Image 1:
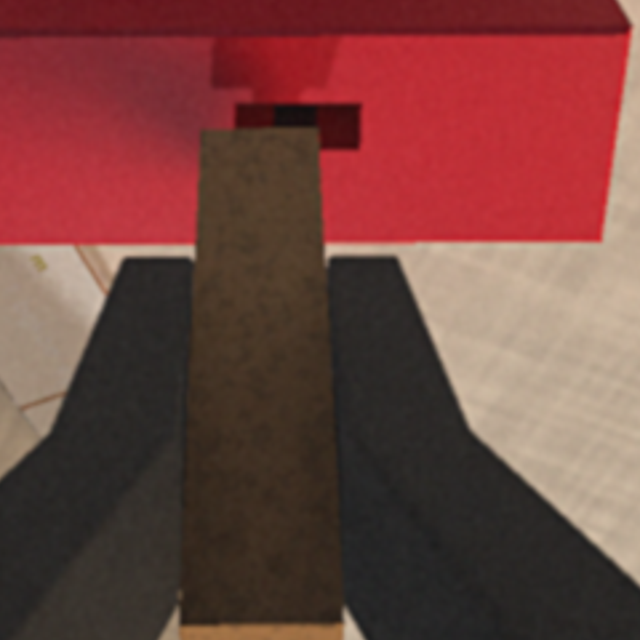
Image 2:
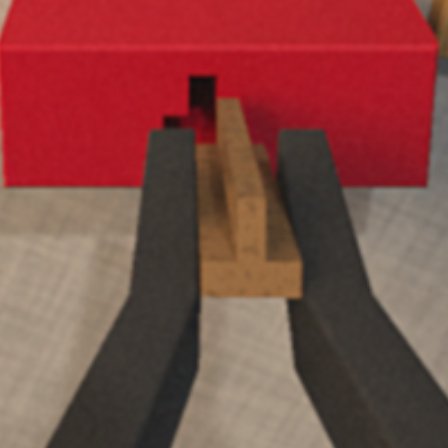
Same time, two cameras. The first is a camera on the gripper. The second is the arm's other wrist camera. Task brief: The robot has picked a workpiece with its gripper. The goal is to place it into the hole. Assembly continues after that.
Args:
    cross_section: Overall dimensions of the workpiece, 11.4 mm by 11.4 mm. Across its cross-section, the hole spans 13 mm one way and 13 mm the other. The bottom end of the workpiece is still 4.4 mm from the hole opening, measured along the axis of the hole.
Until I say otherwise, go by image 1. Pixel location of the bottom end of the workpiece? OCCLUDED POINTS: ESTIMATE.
(259, 168)
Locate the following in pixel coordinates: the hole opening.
(297, 157)
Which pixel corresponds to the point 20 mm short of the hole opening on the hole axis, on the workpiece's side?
(303, 279)
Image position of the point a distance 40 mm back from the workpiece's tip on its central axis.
(261, 567)
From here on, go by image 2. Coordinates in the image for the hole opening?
(202, 111)
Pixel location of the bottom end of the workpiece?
(227, 133)
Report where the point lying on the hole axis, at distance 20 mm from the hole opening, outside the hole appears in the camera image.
(207, 182)
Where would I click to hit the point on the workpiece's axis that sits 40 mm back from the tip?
(247, 226)
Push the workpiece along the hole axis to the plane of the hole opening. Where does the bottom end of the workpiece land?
(226, 119)
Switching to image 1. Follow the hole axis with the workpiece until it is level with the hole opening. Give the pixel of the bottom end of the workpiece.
(259, 144)
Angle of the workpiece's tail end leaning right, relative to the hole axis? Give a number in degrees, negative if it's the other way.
0
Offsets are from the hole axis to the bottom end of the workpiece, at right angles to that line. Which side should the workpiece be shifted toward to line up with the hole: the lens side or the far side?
the far side
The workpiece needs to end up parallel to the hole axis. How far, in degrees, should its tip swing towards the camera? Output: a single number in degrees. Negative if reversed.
-15
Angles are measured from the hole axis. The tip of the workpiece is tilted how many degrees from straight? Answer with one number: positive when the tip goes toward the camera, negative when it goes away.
+15°
